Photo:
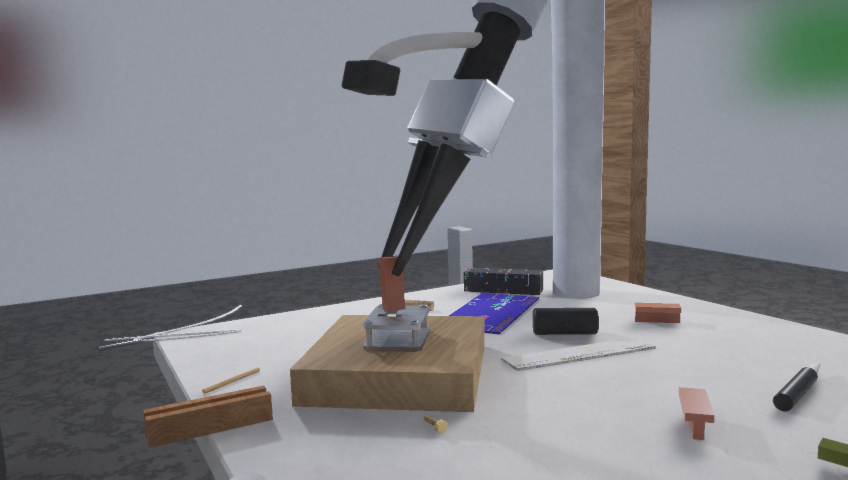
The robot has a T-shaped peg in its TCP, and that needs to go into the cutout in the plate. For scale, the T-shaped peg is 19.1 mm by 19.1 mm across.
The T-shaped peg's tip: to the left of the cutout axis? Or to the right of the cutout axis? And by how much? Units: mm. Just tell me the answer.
0.3 mm right
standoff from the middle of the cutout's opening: 3.2 mm
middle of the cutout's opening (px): [391, 313]
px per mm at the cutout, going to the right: 1.1
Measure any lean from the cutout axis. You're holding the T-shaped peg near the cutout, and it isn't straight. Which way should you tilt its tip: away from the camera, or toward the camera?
away
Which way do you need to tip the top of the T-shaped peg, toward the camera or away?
toward
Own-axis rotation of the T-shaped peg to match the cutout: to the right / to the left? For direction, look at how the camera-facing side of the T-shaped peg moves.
left
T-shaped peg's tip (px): [391, 309]
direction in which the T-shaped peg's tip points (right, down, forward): [0.07, 1.00, 0.04]
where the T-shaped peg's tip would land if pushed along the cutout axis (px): [391, 313]
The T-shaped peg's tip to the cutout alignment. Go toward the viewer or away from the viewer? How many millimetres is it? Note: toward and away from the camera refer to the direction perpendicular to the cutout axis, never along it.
Hard to tell from this view: probably between 9.0 mm toward and 5.0 mm away. A closer look or another angle would help.
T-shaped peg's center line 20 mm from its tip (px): [389, 288]
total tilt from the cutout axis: 7°
